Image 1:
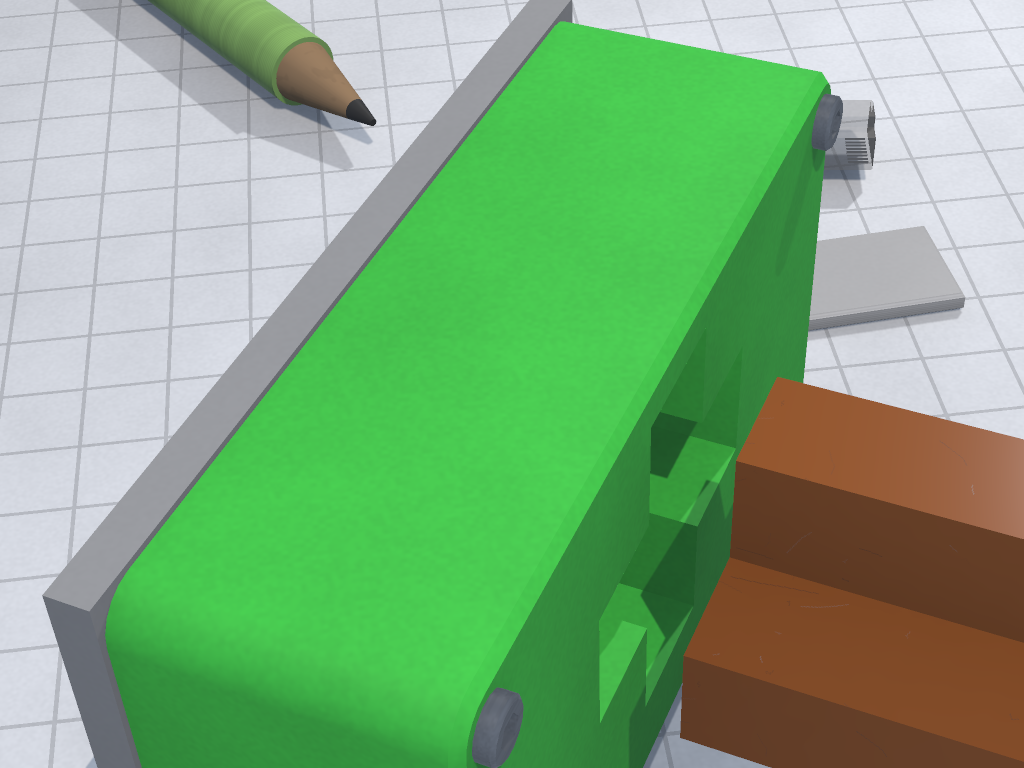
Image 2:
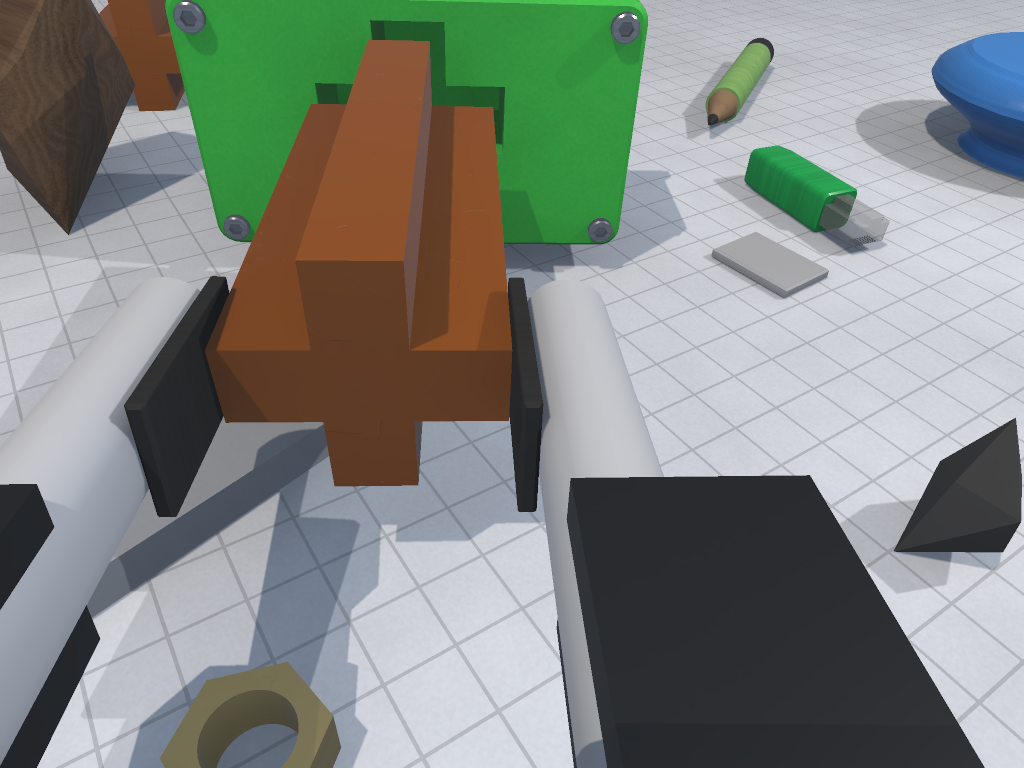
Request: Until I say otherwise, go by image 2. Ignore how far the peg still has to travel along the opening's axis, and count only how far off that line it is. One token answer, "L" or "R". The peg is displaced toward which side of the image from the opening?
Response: L
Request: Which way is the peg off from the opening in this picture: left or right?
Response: left
